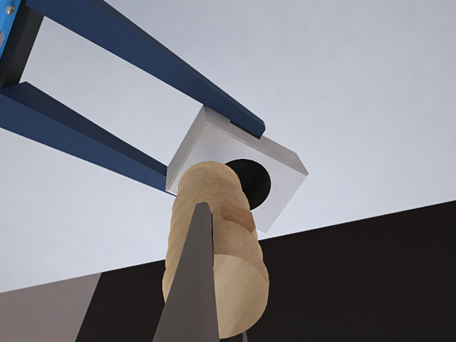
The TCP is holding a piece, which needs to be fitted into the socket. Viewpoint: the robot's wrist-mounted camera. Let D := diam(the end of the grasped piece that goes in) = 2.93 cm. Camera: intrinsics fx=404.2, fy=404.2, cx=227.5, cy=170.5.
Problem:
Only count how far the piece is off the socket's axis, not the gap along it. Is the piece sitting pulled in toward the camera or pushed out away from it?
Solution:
Pulled in toward the camera, 9.0 mm.
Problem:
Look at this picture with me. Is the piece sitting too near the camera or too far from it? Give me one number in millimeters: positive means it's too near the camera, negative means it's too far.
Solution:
+9.0 mm
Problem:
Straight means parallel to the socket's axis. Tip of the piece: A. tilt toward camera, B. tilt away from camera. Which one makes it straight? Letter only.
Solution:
A
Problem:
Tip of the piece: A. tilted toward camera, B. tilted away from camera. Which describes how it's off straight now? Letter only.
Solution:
B
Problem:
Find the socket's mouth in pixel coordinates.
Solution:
x=240, y=186
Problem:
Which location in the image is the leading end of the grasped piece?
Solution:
x=209, y=189
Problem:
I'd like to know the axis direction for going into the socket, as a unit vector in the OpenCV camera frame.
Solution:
[-0.10, -0.45, 0.89]
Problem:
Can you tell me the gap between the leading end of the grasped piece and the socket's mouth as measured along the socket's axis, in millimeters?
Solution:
12.9 mm
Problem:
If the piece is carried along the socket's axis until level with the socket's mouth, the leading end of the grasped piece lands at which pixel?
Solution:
x=208, y=176
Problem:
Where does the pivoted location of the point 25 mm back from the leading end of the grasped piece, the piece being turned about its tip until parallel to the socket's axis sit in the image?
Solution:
x=213, y=219
